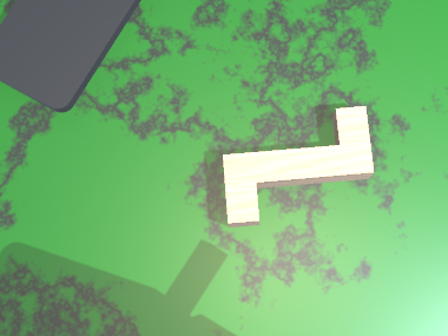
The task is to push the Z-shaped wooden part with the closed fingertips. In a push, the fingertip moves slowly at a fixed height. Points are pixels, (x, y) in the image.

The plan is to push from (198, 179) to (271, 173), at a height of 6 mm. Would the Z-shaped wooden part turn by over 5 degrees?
No
